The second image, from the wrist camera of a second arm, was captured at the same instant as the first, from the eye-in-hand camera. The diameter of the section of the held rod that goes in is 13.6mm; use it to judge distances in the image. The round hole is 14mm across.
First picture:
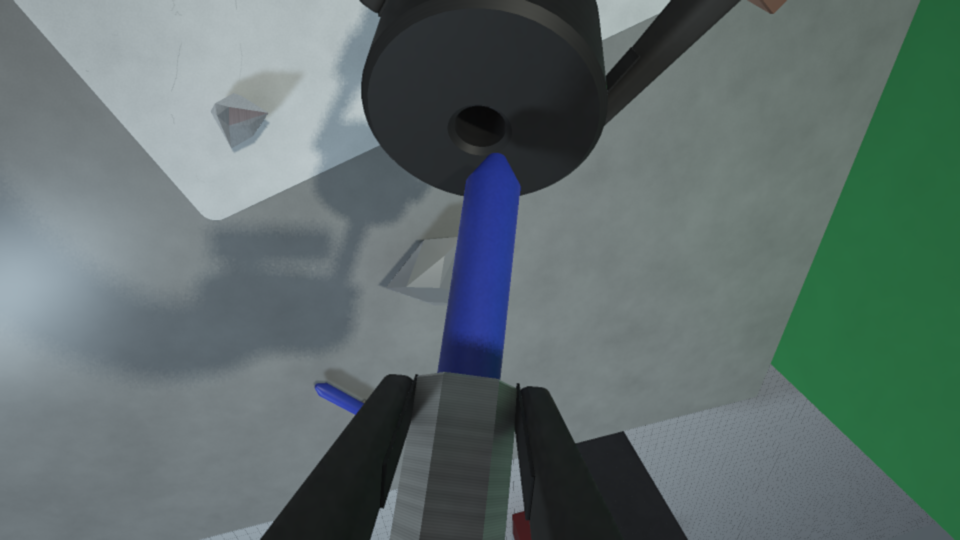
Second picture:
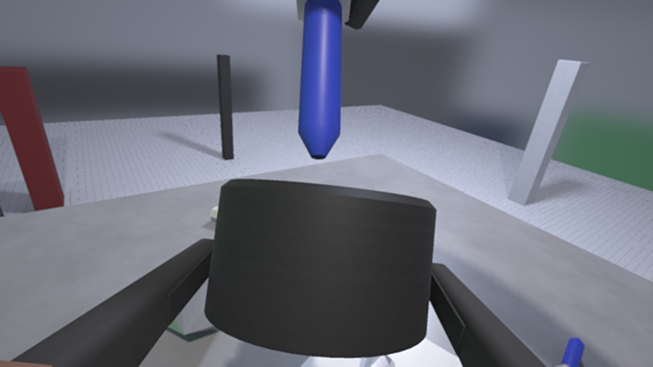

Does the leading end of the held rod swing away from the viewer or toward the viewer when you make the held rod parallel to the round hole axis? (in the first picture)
away
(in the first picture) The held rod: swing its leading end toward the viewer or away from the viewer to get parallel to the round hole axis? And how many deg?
away, 12°
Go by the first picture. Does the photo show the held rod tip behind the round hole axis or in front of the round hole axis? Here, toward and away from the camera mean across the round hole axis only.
in front
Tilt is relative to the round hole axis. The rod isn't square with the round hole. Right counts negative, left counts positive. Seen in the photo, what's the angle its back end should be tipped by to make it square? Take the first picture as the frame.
-2°
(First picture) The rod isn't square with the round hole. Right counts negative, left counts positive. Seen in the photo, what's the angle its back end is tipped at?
2°
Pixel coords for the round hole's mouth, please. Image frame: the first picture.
(479,131)
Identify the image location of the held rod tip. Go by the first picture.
(496,158)
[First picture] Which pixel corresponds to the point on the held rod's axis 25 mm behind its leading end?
(485,248)
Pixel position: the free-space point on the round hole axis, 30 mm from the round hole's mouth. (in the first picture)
(469,219)
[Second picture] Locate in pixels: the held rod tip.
(318,157)
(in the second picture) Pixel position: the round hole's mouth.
(326,193)
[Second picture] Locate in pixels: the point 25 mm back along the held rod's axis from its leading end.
(320,86)
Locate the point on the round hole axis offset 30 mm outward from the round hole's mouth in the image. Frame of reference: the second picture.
(336,102)
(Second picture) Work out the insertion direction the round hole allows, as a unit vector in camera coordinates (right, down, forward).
[-0.11, 0.99, -0.08]
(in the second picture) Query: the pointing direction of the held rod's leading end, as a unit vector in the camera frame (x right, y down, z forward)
[-0.02, 0.96, -0.27]
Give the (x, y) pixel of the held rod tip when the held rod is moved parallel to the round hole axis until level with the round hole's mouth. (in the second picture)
(314,191)
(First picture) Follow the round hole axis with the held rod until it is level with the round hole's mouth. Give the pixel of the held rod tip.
(499,129)
